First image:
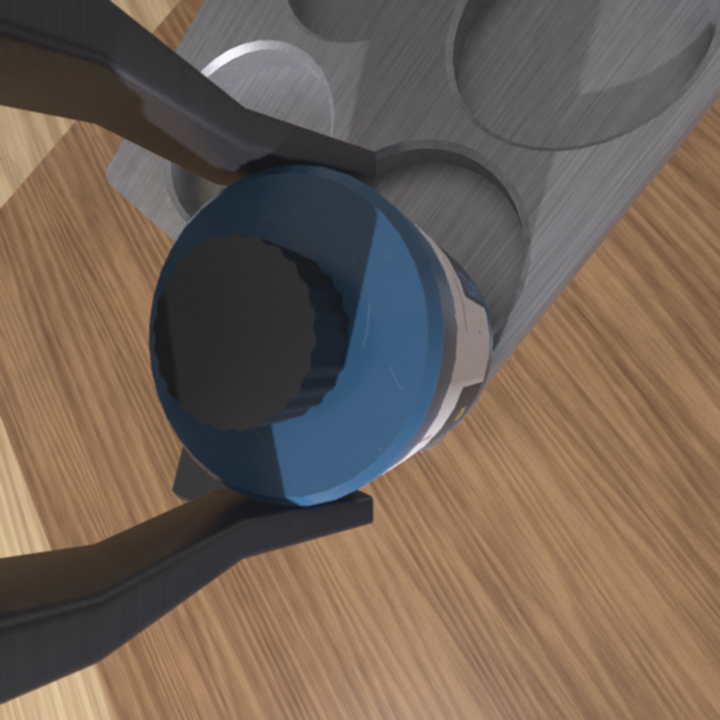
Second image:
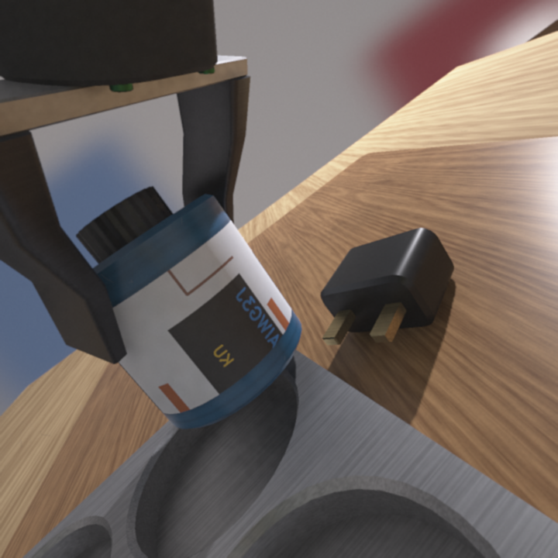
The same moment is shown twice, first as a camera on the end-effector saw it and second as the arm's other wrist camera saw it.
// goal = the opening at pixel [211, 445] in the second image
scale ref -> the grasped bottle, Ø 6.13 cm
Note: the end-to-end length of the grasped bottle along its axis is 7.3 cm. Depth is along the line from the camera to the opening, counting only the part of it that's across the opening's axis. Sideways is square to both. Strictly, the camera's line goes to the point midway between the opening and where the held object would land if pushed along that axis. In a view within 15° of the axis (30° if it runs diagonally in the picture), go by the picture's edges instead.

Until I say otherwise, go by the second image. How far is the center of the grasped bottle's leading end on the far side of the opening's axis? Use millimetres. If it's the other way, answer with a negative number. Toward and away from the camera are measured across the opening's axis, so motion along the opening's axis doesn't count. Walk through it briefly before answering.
The second image: leading end at [238, 368], opening at [211, 445]
The first image: leading end at [386, 344], opening at [405, 255]
Let g be the gap along the axis, d the offset away from the second image's camera, and s the offset to the right in the second image
s ≈ 25.5 mm
In the second image it looks 11.4 mm out along the axis: 0.87 g + 0.49 d - 0.05 s = 11.4
In the first image it looks -13.5 mm out along the axis: 0.4 g - 0.89 d - 0.21 s = -13.5
Solving: g = 7.5 mm, d = 12.5 mm
Answer: 12.5

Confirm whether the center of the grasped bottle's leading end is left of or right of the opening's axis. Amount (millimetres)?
right, 25.5 mm

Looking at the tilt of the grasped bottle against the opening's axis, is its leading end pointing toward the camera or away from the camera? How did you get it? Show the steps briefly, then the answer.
If it were straight, the grasped bottle would be seen about 65° from end-on
It's seen about 68° from end-on
Its rear end leans 68 - 65 = 3° away from the camera, so its leading end points toward the camera
Answer: toward

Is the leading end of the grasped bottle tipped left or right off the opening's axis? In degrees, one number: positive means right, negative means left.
-4

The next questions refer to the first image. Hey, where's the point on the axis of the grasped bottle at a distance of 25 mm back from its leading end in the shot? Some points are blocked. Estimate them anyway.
[352, 341]

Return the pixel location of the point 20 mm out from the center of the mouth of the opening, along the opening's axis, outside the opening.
[383, 235]

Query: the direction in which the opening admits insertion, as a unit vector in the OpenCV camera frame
[0.37, 0.08, 0.92]

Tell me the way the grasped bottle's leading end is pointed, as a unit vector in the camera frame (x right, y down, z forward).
[0.38, 0.00, 0.92]

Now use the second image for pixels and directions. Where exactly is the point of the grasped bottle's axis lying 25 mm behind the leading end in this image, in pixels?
[200, 319]

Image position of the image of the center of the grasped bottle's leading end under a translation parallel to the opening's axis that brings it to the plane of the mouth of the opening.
[249, 381]

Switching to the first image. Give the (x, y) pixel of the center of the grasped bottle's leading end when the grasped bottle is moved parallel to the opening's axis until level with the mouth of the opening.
[394, 346]

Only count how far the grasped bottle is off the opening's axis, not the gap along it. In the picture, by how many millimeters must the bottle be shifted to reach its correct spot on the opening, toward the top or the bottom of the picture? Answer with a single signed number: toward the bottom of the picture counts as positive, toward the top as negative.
-28.2 mm

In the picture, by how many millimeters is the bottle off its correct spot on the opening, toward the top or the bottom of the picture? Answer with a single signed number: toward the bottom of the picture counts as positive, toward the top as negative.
+28.2 mm
